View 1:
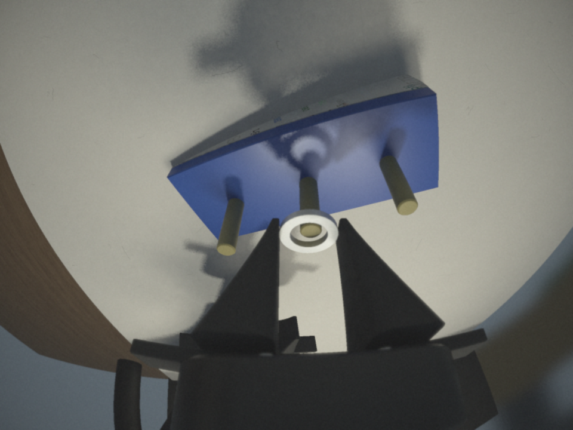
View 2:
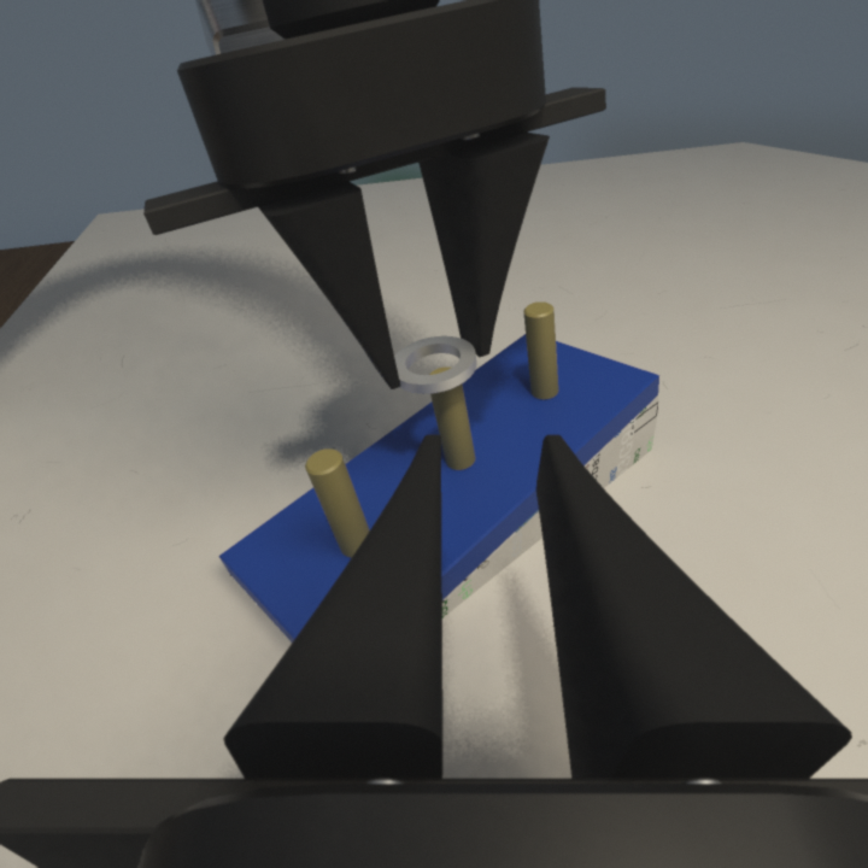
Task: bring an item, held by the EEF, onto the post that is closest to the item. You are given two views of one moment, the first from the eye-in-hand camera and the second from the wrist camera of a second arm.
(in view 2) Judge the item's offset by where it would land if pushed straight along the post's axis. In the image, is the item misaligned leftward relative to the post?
Yes
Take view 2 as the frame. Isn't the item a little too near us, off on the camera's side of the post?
No
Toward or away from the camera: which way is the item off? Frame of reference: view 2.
Away from the camera
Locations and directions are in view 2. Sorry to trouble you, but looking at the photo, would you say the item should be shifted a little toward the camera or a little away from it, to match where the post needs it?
toward
